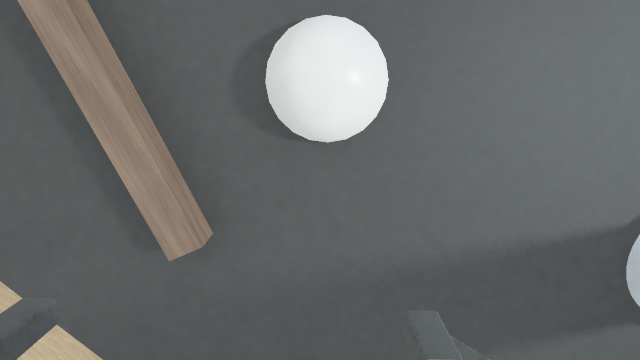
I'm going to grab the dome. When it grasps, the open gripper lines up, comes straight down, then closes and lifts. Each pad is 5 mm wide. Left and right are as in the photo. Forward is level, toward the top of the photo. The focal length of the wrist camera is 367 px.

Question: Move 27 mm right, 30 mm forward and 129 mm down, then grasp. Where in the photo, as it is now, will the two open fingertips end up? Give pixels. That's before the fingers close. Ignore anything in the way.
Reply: (247, 141) and (404, 147)

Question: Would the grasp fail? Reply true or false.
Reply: true

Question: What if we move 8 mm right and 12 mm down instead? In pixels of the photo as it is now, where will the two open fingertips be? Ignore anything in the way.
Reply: (114, 287) and (421, 297)

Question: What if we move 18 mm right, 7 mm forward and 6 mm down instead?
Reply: (134, 275) and (465, 286)

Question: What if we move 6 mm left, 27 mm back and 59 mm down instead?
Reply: (146, 289) and (357, 296)

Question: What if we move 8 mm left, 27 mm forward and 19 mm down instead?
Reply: (59, 195) and (366, 206)

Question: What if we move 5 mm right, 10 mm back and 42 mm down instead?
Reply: (150, 271) and (390, 279)

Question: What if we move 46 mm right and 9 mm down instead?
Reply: (236, 293) and (551, 304)

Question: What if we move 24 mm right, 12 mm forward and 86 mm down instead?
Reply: (226, 187) and (415, 194)
